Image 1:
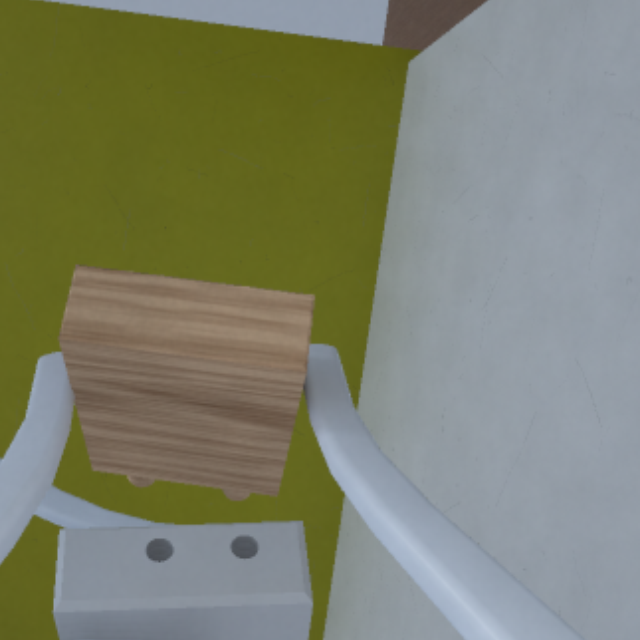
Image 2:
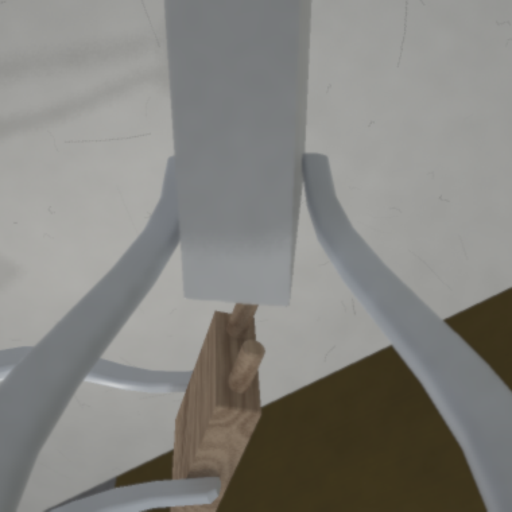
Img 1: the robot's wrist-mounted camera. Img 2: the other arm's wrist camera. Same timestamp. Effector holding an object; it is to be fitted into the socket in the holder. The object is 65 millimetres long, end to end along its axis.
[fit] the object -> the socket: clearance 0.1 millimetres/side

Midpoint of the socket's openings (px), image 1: (202, 548)
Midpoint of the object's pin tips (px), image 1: (189, 480)
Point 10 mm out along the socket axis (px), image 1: (201, 522)
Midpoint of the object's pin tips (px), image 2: (252, 319)
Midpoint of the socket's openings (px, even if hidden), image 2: (267, 221)
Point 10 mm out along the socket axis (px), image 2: (266, 256)
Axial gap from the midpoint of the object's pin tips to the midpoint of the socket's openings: 28.7 mm
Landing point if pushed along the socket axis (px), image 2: (252, 225)
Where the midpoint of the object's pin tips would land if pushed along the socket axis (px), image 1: (192, 561)

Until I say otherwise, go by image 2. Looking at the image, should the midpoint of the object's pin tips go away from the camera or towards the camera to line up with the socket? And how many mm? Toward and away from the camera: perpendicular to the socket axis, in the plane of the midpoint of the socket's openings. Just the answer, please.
Away, 1.8 mm

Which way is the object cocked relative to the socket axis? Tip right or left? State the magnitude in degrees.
Right, 17°

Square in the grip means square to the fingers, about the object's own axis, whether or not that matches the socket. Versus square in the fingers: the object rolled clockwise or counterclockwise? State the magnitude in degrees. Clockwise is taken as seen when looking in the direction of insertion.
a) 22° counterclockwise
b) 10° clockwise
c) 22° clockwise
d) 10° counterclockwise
b

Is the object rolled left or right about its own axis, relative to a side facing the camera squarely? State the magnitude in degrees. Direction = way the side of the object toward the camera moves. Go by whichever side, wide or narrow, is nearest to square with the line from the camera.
Right, 19°

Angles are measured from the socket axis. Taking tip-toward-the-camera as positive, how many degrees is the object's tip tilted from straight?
2 degrees

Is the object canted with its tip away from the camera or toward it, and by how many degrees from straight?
Tip toward the camera, 2°

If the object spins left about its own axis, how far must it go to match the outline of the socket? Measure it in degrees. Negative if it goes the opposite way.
10

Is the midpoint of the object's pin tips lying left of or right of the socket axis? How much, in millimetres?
Left, 3.5 mm

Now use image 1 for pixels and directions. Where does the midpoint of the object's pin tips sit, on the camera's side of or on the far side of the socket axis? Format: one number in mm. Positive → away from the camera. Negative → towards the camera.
-3.3
